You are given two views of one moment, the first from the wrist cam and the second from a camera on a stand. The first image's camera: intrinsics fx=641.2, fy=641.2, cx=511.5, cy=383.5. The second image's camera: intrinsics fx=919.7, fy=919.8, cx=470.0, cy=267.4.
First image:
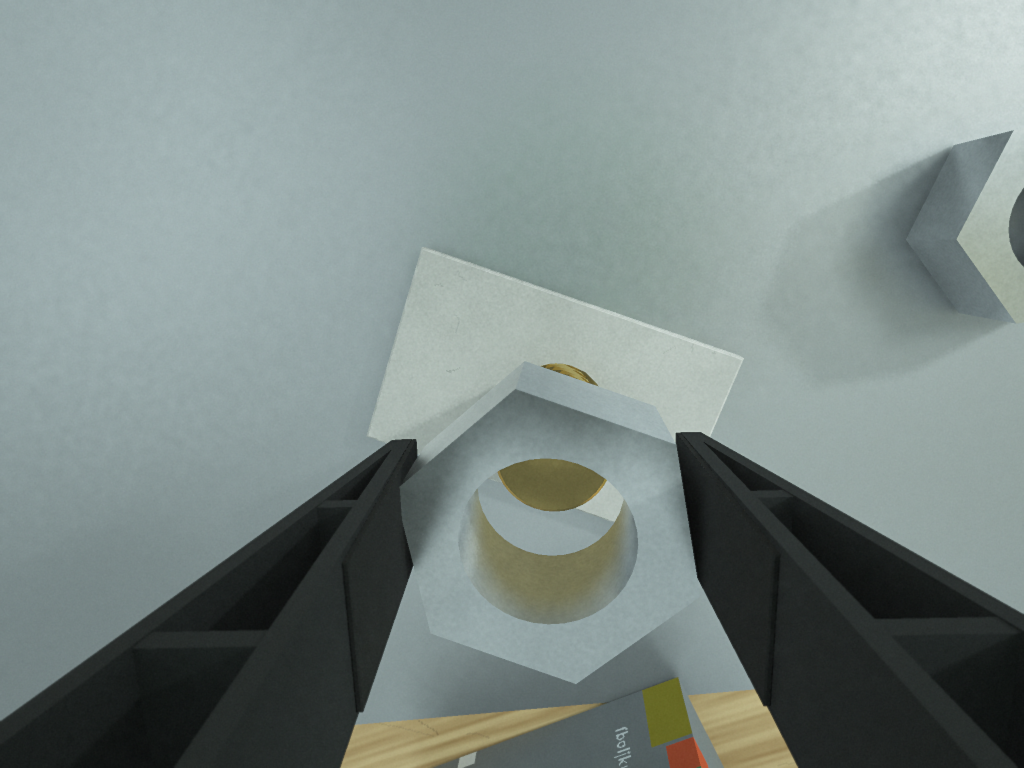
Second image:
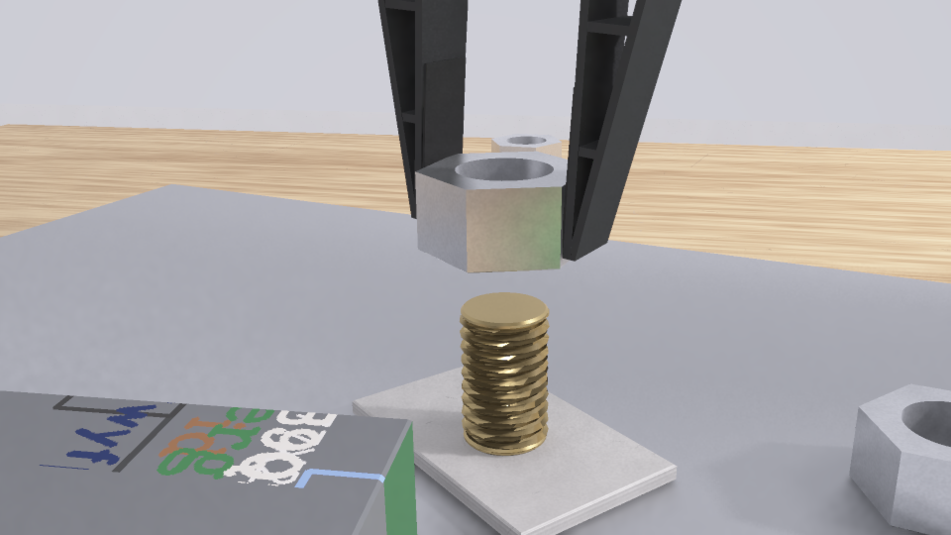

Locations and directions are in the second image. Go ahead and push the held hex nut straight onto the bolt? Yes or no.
Yes. It's lined up and straight, so push it straight on.

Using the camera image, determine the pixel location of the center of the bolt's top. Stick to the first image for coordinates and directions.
(553, 457)

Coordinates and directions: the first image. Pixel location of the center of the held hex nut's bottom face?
(550, 488)

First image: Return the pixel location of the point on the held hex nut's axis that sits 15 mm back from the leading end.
(548, 526)

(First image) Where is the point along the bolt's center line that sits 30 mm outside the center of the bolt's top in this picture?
(548, 524)

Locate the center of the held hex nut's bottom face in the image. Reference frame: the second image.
(504, 246)

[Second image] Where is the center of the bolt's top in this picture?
(504, 307)

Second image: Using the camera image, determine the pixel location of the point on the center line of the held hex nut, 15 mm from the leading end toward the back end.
(504, 189)

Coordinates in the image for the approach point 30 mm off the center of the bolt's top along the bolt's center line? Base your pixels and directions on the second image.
(503, 196)

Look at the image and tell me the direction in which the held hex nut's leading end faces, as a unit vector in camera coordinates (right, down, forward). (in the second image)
[0.01, 0.94, 0.33]

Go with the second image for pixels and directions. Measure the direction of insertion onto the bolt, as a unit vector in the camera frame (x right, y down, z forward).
[0.02, 0.94, 0.33]

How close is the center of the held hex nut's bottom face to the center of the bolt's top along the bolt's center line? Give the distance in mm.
16.6 mm

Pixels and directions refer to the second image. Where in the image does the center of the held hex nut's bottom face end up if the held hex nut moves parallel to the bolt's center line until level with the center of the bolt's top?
(504, 306)

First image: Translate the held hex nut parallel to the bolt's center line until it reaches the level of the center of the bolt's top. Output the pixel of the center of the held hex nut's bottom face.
(552, 456)
